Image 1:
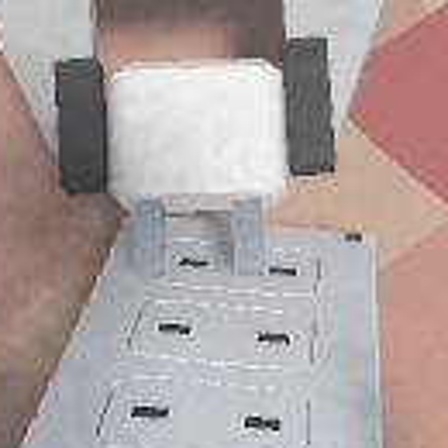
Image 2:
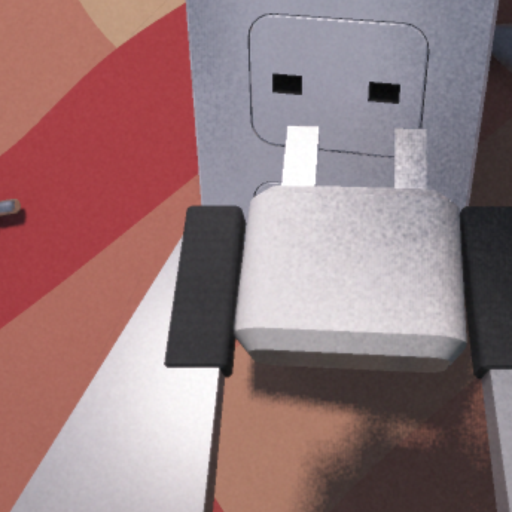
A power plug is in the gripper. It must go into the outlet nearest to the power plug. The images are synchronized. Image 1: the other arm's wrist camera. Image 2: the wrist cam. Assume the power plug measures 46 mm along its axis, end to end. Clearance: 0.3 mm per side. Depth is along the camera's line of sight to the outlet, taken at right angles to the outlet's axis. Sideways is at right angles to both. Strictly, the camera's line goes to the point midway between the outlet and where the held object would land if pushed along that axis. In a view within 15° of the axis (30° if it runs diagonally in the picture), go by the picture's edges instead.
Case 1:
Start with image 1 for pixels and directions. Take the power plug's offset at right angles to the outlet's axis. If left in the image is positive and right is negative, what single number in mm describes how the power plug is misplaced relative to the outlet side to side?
+6.4 mm

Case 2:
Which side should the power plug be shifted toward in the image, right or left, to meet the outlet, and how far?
Right, 6.4 mm

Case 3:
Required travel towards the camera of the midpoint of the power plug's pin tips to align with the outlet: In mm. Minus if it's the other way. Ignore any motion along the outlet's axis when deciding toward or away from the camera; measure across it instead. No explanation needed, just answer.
5.1

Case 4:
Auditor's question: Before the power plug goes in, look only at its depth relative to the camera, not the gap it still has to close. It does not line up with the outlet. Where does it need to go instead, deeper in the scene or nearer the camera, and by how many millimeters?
Nearer the camera, 5.1 mm

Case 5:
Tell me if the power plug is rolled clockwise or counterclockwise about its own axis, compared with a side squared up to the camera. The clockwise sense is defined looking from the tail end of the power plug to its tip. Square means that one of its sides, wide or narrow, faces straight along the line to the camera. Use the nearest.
clockwise

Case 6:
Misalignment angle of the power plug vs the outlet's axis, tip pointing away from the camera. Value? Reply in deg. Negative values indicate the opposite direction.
-35

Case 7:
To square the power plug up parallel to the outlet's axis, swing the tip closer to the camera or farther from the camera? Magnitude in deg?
farther, 35°

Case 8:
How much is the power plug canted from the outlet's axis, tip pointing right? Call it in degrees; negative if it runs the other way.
4
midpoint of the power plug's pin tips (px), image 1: (198, 275)
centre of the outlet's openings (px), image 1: (224, 333)
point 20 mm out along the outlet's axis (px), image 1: (230, 247)
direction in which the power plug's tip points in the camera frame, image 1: [0.01, 0.99, -0.11]
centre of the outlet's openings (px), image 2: (335, 88)
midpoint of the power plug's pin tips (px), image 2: (356, 130)
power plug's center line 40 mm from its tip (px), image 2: (349, 324)
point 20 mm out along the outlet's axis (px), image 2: (317, 123)
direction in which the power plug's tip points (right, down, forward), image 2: [0.05, -0.86, 0.50]
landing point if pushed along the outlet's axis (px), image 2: (363, 110)
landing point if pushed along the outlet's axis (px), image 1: (195, 322)
